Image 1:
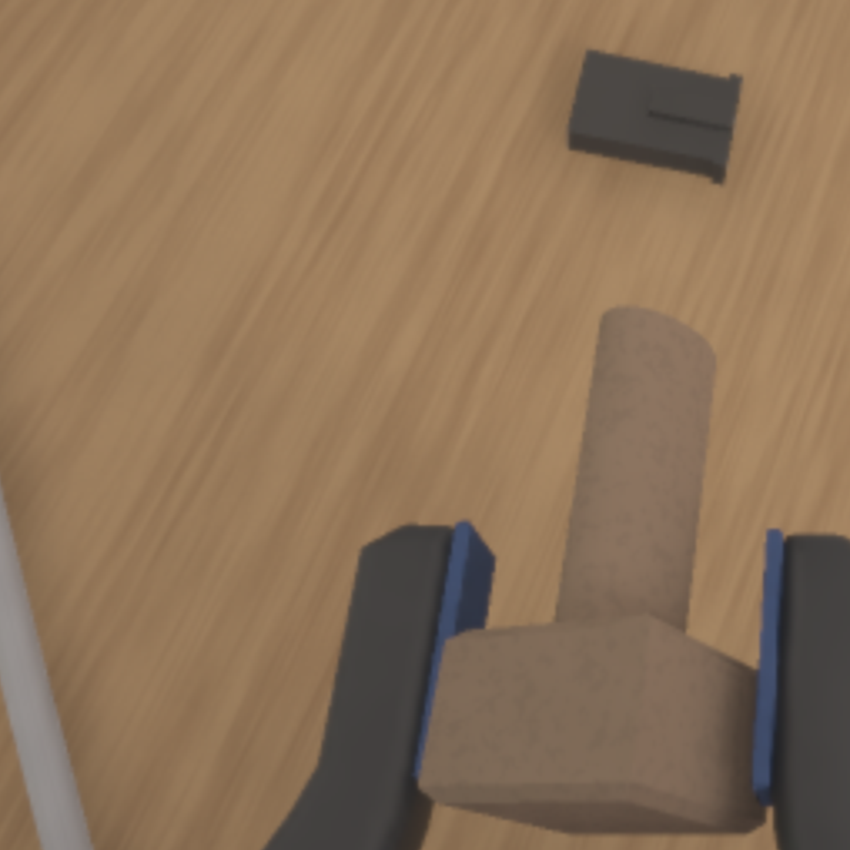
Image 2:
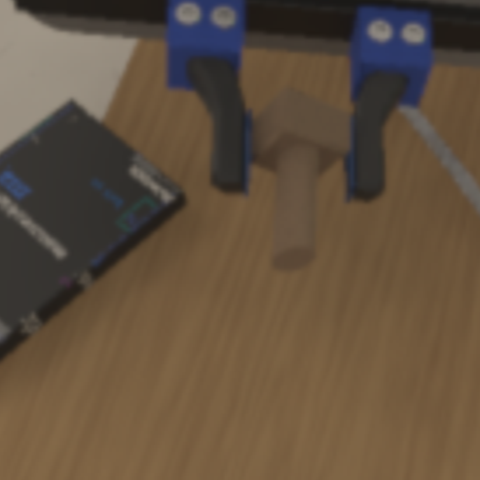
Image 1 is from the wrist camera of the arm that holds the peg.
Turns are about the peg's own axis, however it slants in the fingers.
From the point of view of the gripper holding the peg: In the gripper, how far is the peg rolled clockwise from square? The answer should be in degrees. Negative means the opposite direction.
-25
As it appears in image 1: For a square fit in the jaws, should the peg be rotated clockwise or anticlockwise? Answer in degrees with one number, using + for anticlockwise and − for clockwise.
-25
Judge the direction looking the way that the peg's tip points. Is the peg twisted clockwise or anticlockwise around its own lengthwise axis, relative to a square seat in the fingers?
anticlockwise
